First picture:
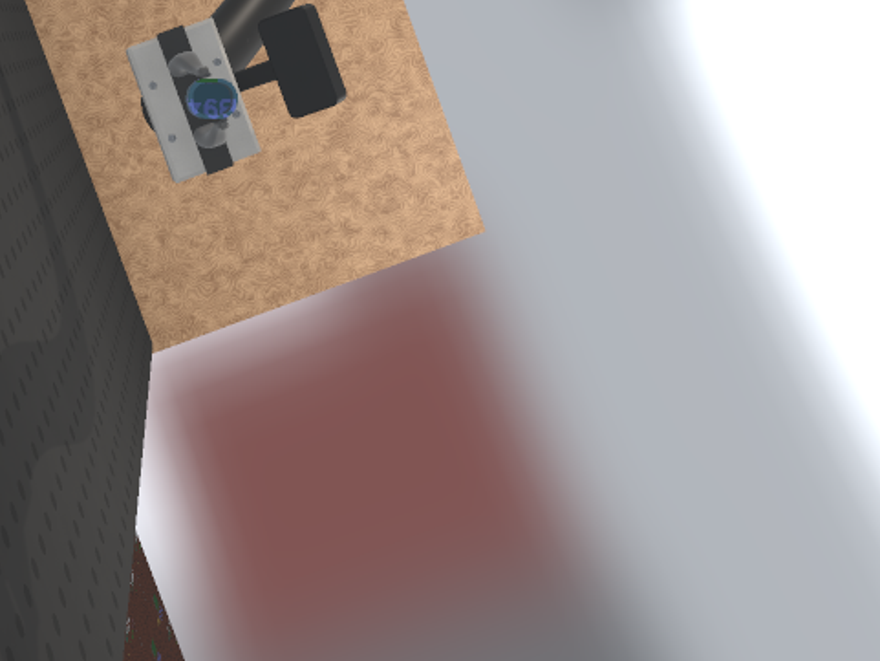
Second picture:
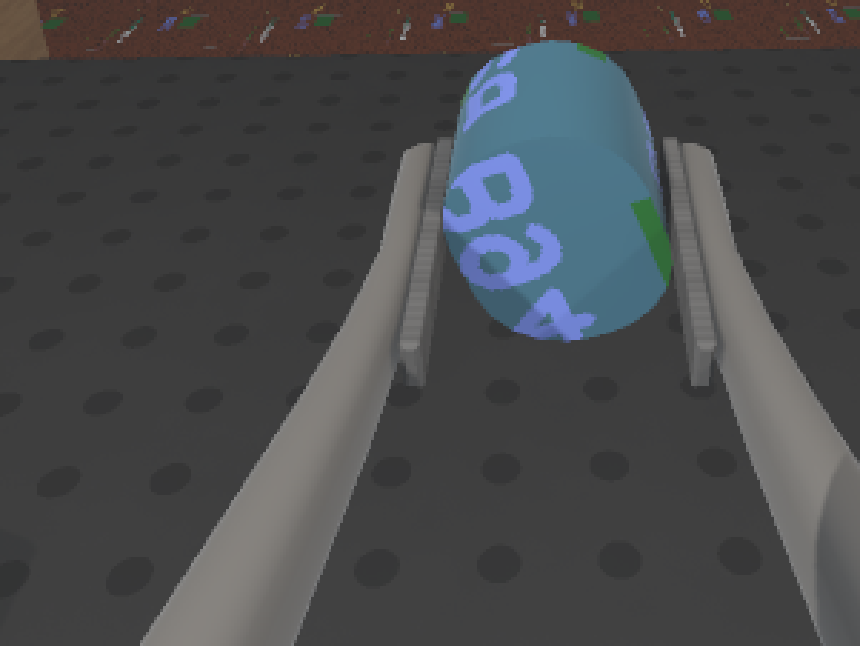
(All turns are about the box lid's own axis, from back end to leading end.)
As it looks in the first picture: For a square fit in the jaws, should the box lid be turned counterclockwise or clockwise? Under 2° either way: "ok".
Counterclockwise
